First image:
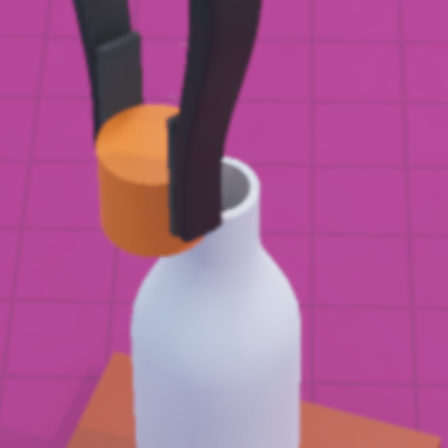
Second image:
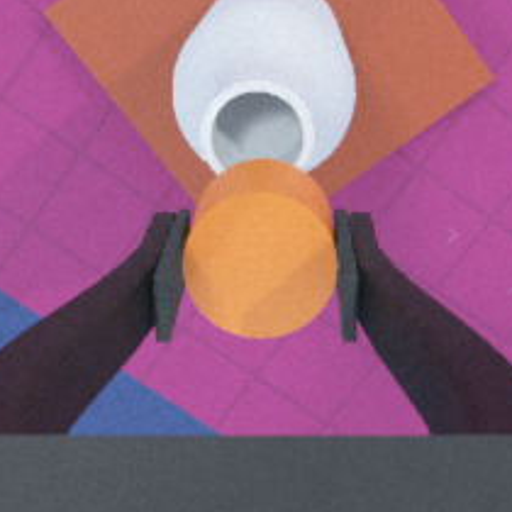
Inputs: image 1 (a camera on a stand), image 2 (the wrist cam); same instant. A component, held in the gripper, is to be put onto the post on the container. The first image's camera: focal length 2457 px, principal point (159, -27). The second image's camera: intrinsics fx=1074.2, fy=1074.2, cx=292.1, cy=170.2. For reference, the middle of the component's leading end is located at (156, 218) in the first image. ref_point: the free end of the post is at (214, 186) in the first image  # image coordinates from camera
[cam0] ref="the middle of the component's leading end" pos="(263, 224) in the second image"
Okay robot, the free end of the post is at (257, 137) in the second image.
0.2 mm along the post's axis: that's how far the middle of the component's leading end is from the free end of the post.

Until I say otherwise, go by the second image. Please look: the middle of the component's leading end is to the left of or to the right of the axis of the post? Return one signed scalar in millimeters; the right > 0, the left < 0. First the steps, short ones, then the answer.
Leading end at (263, 224), post at (257, 137)
Gap along the axis ≈ 0.2 mm
Pushed straight on, it lands at (263, 224)
Its miss has a component of 5.8 px to the right
Scale that way ≈ 5.75 px/mm
Offset = 5.8 / 5.75 = 1.0 mm
So: 1.0
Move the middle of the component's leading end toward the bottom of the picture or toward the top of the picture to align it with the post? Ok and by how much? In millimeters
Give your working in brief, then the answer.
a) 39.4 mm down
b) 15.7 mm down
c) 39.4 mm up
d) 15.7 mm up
Leading end at (263, 224), post at (257, 137)
Gap along the axis ≈ 0.2 mm
Pushed straight on, it lands at (263, 224)
Its miss has a component of 87.2 px toward the bottom of the picture
Scale that way ≈ 5.56 px/mm
Offset = 87.2 / 5.56 = 15.7 mm
So: d
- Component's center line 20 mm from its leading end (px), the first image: (154, 151)
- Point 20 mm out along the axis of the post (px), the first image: (213, 119)
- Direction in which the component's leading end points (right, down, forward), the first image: [0.02, 0.77, 0.64]
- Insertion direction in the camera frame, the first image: [0.02, 0.77, 0.64]
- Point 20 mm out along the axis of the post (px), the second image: (253, 165)
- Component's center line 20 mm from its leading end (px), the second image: (260, 262)
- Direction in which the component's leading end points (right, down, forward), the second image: [0.00, -0.25, 0.97]
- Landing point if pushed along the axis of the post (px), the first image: (156, 218)
